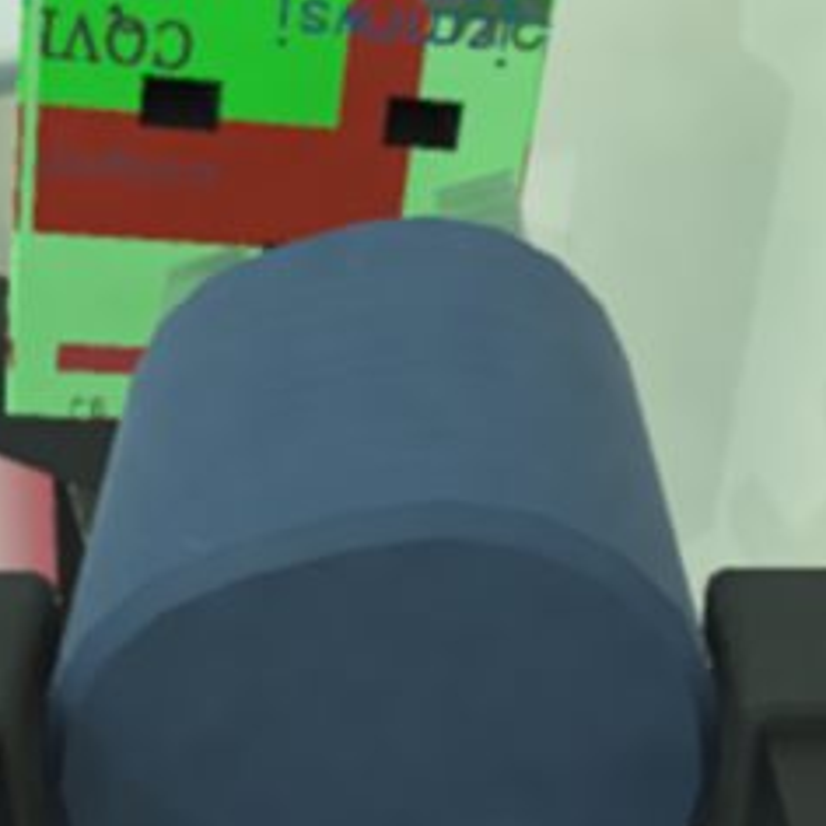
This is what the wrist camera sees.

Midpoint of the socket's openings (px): [292, 213]
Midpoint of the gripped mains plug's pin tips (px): [381, 341]
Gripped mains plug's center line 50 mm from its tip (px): [383, 696]
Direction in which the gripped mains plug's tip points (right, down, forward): [-0.04, -0.49, 0.87]
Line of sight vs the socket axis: 22°
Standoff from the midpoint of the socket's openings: 24.7 mm
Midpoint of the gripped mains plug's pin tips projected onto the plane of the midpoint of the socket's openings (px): [340, 229]
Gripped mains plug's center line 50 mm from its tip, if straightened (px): [512, 694]
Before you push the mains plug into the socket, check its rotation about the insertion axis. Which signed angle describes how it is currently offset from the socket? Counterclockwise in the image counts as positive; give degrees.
+25°
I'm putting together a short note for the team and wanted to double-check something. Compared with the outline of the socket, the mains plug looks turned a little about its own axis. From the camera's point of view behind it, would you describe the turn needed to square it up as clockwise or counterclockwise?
Clockwise
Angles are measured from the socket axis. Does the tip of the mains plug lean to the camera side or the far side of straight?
It leans to the far side, by 3°.
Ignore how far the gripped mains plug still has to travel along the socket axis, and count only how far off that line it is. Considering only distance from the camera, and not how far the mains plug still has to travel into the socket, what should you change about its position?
Move it closer to the camera
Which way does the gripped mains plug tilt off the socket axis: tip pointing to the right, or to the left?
Right
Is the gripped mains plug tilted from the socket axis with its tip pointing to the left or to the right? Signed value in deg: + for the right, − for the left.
8
